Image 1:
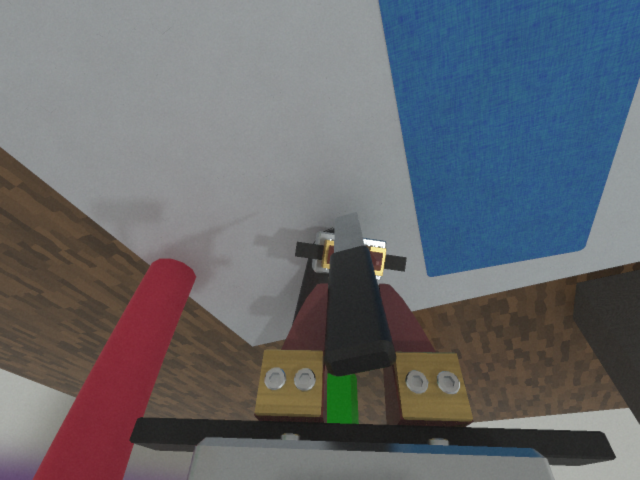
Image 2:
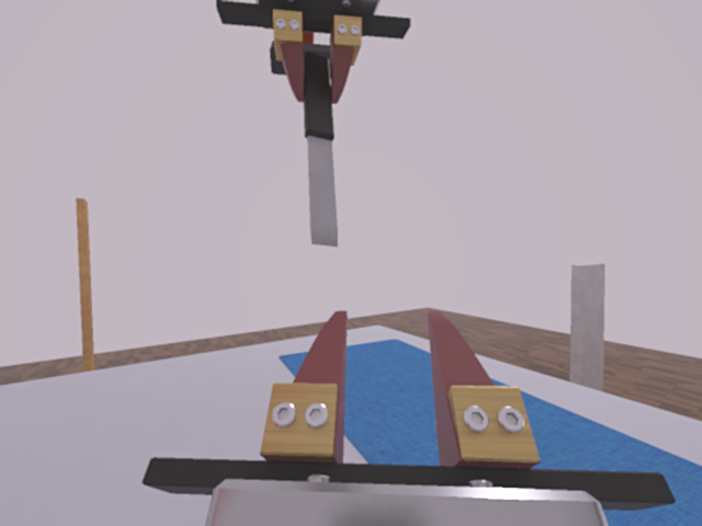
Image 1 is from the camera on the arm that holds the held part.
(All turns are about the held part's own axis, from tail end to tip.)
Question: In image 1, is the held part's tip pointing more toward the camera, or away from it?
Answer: away

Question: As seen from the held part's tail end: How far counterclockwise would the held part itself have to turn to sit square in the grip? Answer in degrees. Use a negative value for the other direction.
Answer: -16

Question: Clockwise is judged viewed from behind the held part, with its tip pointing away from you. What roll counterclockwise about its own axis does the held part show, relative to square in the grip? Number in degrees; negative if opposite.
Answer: 16

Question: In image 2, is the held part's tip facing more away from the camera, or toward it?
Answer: toward

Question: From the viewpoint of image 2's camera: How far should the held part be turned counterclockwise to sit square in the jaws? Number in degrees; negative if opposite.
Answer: 16

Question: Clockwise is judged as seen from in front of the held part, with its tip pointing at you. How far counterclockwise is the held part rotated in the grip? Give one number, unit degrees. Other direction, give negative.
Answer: -16
